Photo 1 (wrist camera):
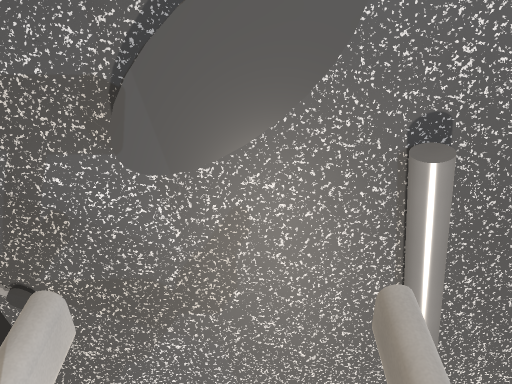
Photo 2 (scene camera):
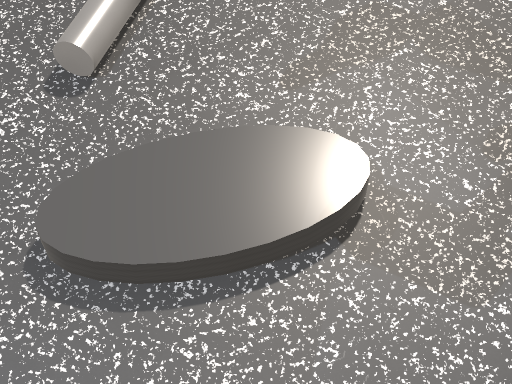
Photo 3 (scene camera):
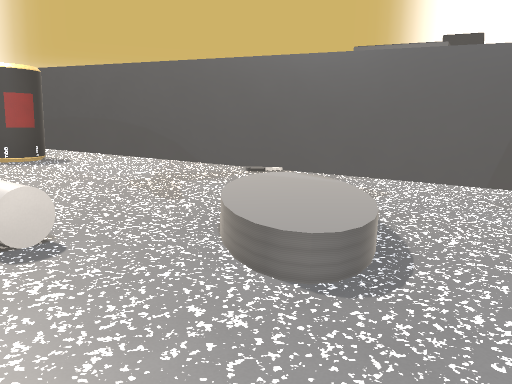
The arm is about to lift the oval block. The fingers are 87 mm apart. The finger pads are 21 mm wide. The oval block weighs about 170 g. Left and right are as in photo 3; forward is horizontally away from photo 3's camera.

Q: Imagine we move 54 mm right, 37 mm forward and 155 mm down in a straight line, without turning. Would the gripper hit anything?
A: Yes
